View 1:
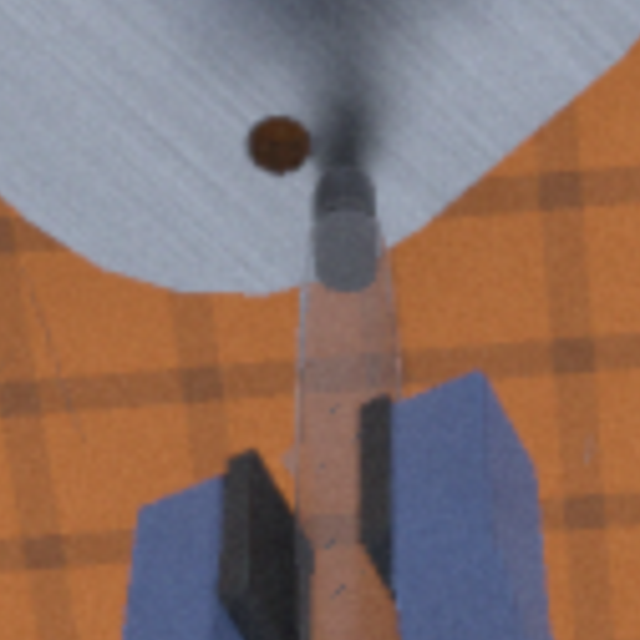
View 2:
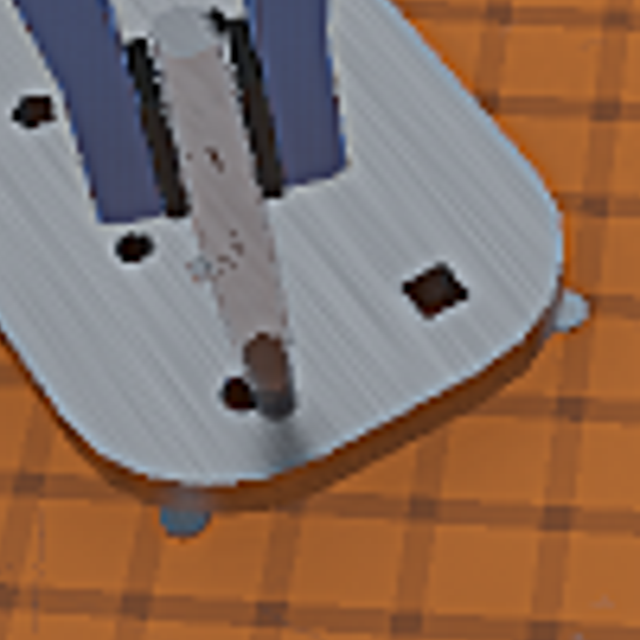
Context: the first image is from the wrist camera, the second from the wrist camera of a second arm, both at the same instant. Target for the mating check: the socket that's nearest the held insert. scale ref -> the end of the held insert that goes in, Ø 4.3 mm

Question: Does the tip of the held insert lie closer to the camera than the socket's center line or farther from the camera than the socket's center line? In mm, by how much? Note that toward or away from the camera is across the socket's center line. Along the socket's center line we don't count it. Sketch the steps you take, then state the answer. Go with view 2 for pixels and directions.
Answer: View 2: leading end at [276, 403], socket at [242, 393]
View 1: leading end at [344, 192], socket at [279, 146]
Let g be the gap along the axis, d the offset away from view 2's camera, and s the offset to the right in view 2
s ≈ 3.1 mm
In view 2 it looks -1.7 mm out along the axis: 0.61 g + 0.79 d - 0.01 s = -1.7
In view 1 it looks 2.9 mm out along the axis: 0.44 g - 0.79 d - 0.43 s = 2.9
Solving: g = 2.4 mm, d = -4.0 mm
=> Closer, 4.0 mm

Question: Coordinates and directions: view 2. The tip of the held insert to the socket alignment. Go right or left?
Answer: Left

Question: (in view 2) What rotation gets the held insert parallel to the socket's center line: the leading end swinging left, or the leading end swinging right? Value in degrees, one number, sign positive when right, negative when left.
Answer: -1

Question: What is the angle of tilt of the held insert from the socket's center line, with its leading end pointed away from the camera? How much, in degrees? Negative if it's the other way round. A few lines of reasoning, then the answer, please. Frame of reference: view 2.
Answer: If it were straight, the held insert would be seen about 37° from end-on
It's seen about 33° from end-on
Its back end leans 37 - 33 = 4° closer to the camera, so its leading end points farther from the camera
=> +4
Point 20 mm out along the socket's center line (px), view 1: [270, 285]
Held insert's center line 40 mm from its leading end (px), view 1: [352, 556]
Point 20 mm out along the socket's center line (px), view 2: [212, 265]
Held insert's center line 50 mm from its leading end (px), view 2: [196, 81]
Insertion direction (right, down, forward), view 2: [0.03, 0.48, 0.88]
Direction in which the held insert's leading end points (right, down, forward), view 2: [0.03, 0.40, 0.91]
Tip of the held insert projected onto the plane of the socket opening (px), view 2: [280, 417]
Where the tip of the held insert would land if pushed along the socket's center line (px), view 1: [344, 177]
